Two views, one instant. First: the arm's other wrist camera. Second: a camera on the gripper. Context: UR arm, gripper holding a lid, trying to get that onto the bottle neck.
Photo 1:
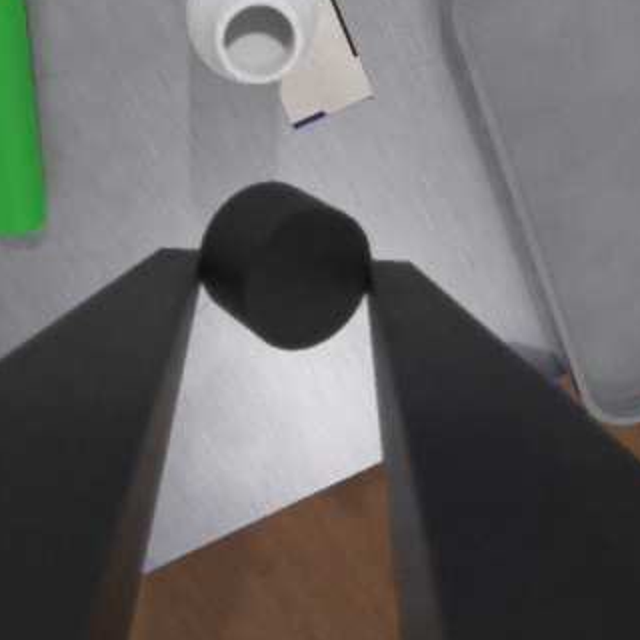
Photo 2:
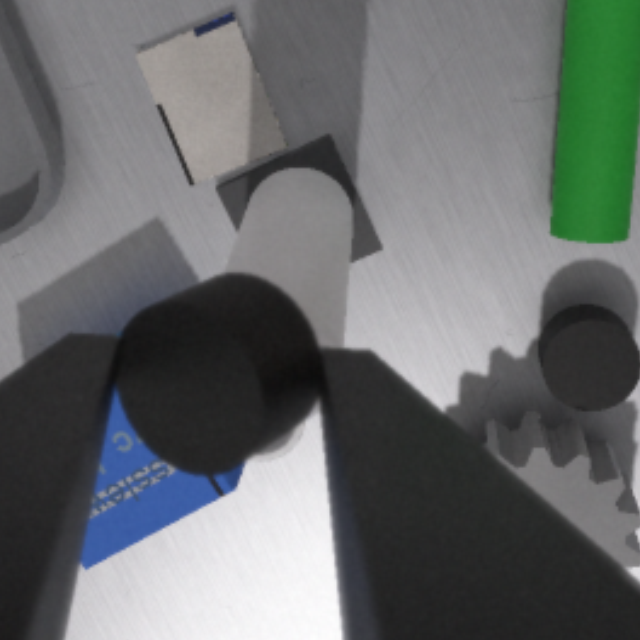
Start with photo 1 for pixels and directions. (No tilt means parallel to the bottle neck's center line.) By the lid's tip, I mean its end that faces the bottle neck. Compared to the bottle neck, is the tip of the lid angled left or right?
Left.
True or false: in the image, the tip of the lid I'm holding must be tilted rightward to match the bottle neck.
True
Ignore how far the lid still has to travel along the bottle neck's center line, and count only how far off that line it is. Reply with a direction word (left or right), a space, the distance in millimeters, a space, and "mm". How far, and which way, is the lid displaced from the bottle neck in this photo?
left 1.7 mm
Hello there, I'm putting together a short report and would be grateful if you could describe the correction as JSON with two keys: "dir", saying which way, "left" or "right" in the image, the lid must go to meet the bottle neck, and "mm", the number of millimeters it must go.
{"dir": "right", "mm": 1.7}
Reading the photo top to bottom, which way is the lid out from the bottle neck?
Toward the bottom
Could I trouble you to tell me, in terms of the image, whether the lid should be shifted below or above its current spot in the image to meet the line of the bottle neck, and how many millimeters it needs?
Above, 24.0 mm
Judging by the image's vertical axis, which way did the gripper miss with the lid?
Down
